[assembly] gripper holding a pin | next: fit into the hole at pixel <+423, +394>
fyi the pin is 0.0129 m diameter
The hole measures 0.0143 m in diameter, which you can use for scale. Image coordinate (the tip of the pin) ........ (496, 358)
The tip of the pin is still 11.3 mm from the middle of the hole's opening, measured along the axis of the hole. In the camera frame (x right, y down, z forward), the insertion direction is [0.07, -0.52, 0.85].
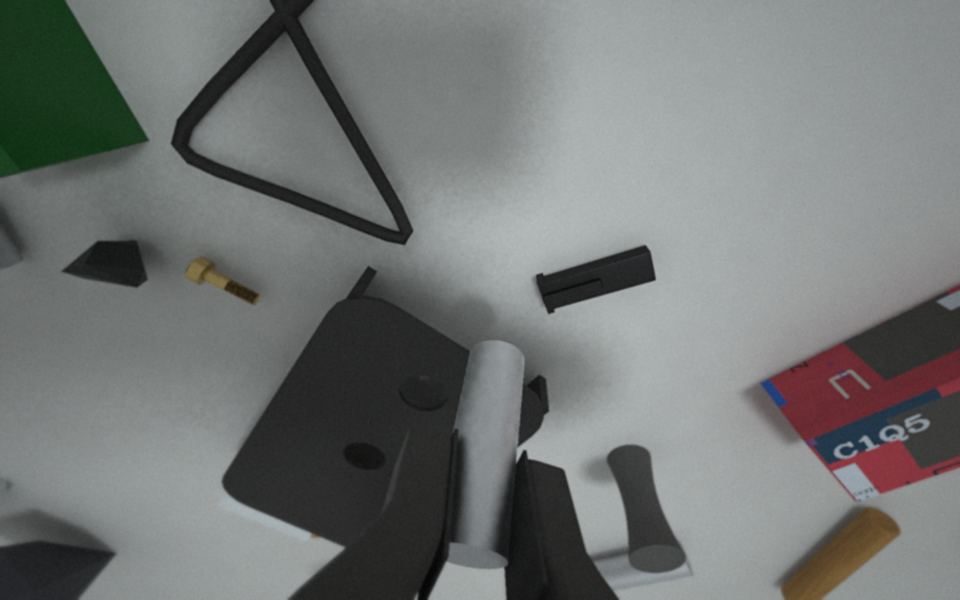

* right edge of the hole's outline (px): (447, 398)
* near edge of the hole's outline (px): (425, 376)
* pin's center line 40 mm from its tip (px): (467, 554)
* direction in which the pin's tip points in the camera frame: [0.15, -0.68, 0.72]
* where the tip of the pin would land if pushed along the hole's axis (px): (498, 330)
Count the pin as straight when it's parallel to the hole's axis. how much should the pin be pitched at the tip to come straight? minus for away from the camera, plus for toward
-12°
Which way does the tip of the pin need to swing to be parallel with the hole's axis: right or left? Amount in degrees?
left, 2°
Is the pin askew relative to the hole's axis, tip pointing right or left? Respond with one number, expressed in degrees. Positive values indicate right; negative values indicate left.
2
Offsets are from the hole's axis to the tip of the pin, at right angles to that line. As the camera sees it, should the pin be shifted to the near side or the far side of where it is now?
the far side
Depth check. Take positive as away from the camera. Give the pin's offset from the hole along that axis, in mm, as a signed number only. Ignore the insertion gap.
-27.2
